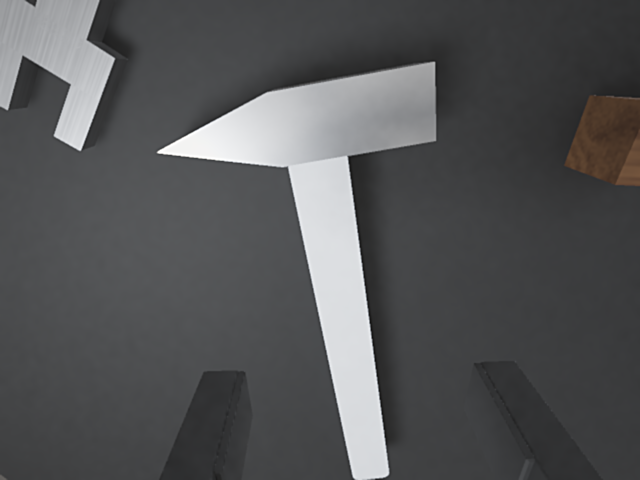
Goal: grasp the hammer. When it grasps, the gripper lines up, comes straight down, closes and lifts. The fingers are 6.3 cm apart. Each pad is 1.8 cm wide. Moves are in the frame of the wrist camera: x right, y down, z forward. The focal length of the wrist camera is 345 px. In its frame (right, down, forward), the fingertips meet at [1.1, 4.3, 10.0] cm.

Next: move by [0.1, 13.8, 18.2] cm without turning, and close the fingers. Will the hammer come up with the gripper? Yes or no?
No

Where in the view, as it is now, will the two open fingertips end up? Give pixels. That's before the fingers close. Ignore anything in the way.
[296, 462] and [373, 460]

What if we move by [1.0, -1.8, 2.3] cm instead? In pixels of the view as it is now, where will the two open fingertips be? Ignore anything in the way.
[291, 312] and [468, 306]

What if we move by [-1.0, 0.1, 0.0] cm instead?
[216, 396] and [434, 388]

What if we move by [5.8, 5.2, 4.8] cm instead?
[408, 465] and [555, 460]

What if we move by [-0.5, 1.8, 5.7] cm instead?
[263, 378] and [402, 373]
